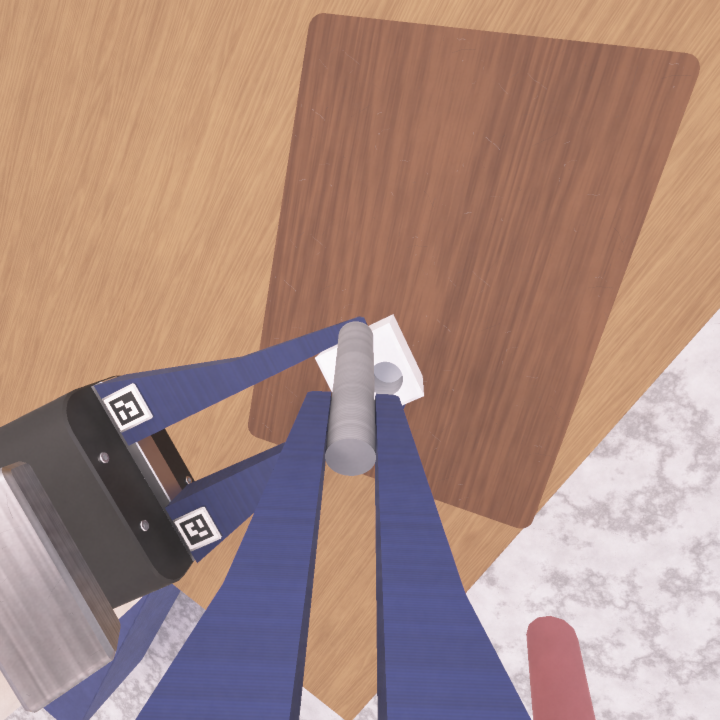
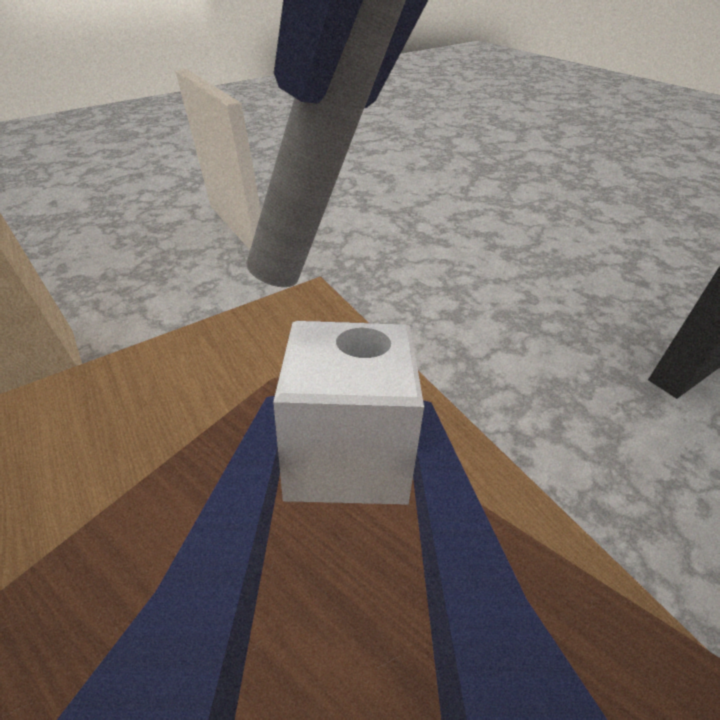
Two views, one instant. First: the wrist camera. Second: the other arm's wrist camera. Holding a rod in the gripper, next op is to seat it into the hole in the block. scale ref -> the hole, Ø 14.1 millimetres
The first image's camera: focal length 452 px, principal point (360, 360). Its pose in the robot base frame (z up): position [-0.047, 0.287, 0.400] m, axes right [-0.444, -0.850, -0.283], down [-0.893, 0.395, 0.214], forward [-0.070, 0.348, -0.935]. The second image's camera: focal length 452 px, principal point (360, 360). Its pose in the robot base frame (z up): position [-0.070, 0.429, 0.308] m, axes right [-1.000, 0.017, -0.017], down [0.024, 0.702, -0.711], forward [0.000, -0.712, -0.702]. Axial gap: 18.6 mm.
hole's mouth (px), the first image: (385, 378)
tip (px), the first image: (356, 337)
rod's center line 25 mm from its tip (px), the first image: (354, 377)
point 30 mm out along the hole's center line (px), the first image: (379, 400)
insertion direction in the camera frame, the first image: [0.12, -0.20, 0.97]
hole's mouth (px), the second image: (363, 342)
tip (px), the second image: (272, 270)
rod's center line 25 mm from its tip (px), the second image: (308, 166)
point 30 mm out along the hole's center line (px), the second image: (369, 225)
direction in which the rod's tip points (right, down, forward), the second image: [-0.39, 0.71, 0.59]
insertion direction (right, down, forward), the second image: [-0.04, 0.81, 0.58]
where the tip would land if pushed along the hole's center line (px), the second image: (278, 338)
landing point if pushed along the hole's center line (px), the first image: (362, 329)
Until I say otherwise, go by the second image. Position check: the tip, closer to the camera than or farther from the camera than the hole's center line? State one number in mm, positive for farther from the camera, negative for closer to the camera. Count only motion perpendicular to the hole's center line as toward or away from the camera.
1.9
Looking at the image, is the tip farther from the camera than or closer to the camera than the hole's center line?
farther
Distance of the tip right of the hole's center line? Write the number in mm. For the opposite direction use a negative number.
-21.6
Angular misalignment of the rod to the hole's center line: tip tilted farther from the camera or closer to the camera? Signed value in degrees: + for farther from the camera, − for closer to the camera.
5.8
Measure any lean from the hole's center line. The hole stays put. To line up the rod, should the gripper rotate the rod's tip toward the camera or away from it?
Rotate the tip 5.8° toward the camera.
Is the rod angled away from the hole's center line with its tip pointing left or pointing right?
left
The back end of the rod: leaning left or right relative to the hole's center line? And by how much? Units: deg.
20.4 degrees right
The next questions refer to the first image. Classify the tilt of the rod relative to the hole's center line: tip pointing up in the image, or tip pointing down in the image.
up
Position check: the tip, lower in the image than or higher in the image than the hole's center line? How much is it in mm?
19.5 mm higher
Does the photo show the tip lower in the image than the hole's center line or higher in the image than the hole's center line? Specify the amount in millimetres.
19.5 mm higher
